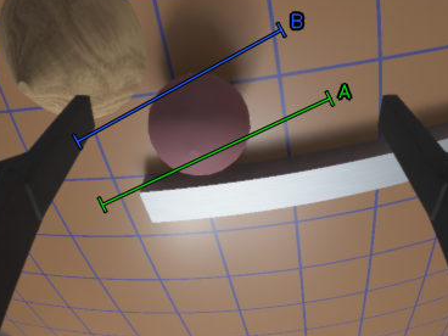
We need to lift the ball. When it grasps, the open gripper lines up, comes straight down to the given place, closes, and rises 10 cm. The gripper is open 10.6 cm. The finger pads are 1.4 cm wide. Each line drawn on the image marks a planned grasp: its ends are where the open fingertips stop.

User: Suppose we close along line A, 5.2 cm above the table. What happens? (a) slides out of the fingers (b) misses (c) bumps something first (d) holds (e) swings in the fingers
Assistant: b
